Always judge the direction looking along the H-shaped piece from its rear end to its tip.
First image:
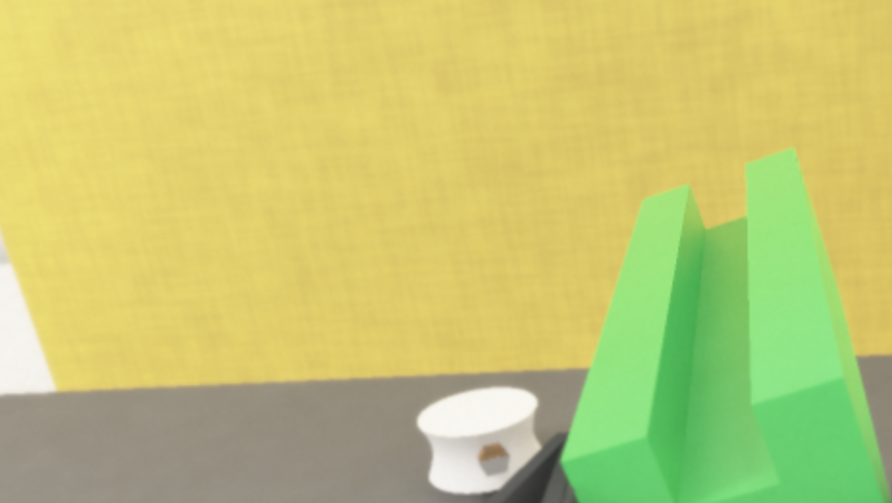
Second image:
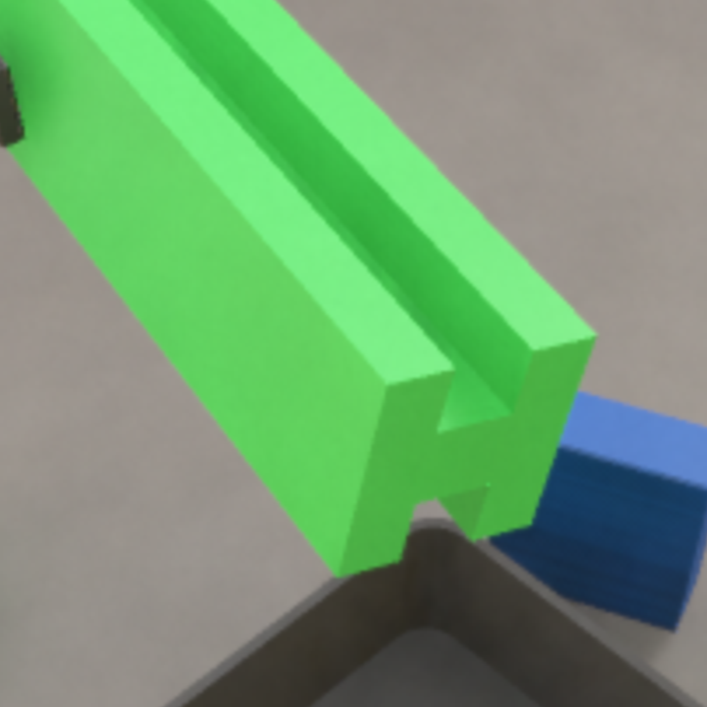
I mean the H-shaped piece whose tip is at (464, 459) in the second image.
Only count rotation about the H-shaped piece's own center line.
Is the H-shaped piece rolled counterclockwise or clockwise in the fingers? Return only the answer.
Counterclockwise
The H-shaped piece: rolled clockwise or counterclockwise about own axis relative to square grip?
Counterclockwise
